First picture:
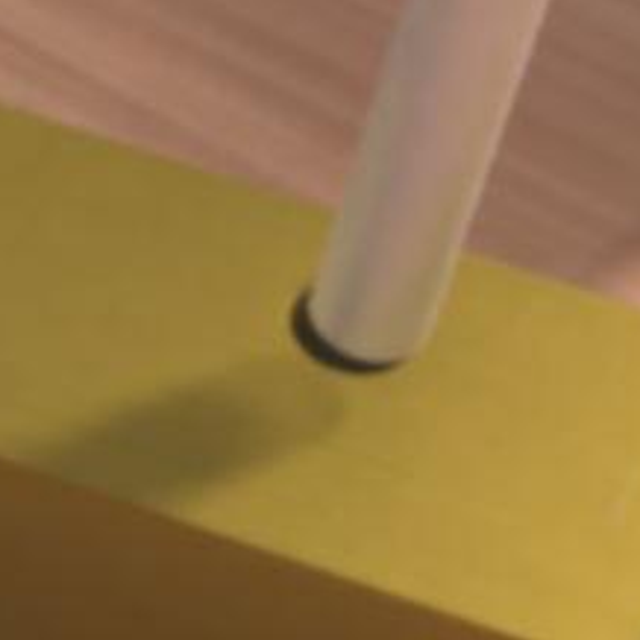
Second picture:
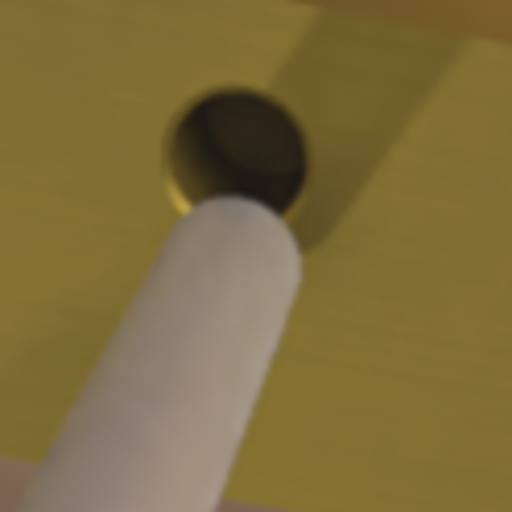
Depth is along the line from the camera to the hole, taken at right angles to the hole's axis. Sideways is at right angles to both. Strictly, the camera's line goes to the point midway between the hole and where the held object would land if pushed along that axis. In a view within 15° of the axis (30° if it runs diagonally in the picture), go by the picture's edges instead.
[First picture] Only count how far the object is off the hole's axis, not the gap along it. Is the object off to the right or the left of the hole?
It's off to the right.
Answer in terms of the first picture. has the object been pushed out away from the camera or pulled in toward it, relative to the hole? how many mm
pulled in toward the camera, 5.0 mm
